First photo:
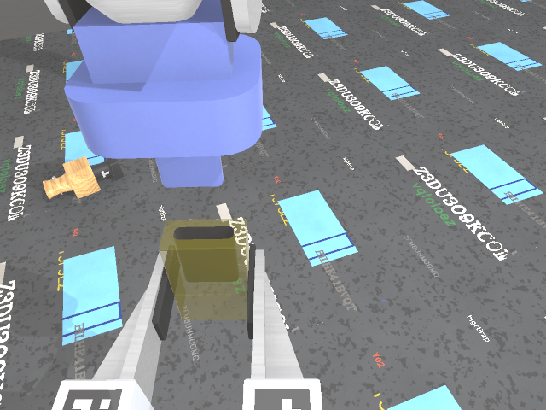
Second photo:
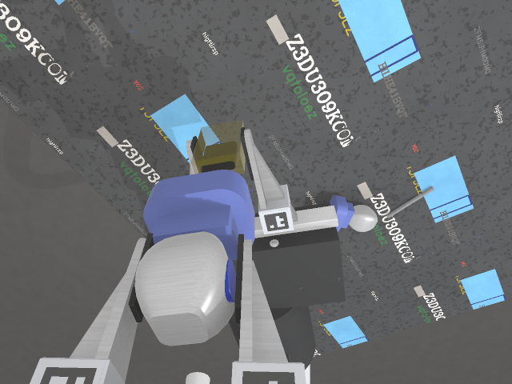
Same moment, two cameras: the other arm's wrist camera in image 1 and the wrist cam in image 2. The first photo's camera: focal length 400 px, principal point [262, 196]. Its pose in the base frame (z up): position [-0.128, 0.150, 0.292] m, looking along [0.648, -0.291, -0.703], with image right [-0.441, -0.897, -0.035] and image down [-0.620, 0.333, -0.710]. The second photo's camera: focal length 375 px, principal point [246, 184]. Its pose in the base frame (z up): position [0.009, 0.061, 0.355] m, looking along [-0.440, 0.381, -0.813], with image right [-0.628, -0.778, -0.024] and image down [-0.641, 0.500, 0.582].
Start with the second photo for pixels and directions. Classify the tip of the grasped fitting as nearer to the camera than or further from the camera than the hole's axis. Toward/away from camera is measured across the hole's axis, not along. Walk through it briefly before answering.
The second photo: tip at [209, 178], hole at [217, 167]
The first photo: tip at [193, 182], hole at [203, 232]
Let g be the gap along the axis, d the offset away from the second photo's camera, and s the offset to the right in the second photo
s ≈ -2.7 mm
In the second photo it looks 5.2 mm out along the axis: 0.53 g + 0.85 d + 0.01 s = 5.2
In the first photo it looks 13.3 mm out along the axis: 0.68 g - 0.57 d - 0.46 s = 13.3
Solving: g = 15.0 mm, d = -3.2 mm
So: Nearer

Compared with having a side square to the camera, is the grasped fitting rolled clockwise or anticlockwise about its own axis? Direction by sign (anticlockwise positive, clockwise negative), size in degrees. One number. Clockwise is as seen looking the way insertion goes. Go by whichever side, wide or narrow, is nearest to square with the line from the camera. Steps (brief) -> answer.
Across its tip, its midline runs from [193, 181] to [226, 175]
Square to the camera, that would run from [192, 174] to [226, 181]
So it's rolled about 25° anticlockwise
So: 25

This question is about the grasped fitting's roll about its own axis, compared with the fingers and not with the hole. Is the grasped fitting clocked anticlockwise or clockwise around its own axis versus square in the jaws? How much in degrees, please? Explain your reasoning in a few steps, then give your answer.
Across its tip, its midline runs from [193, 181] to [226, 175]
Square in the fingers, that would run from [192, 178] to [227, 178]
So it's rolled about 12° anticlockwise
So: Anticlockwise, 12°

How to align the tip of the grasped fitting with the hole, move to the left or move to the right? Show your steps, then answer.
Tip at [209, 178], hole at [217, 167]
Gap along the axis ≈ 15.0 mm
Pushed straight in, it lands at [213, 160]
Its miss has a component of 5.8 px to the left
Scale that way ≈ 2.14 px/mm
Offset = 5.8 / 2.14 = 2.7 mm
So: Right
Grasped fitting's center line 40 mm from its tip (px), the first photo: [160, 25]
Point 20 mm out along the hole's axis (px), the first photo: [192, 178]
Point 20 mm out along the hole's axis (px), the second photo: [213, 192]
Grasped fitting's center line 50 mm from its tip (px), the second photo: [192, 263]
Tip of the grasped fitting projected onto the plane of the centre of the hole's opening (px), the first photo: [201, 222]

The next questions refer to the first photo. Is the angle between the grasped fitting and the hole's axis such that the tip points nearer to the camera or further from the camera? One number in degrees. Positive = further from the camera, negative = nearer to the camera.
0
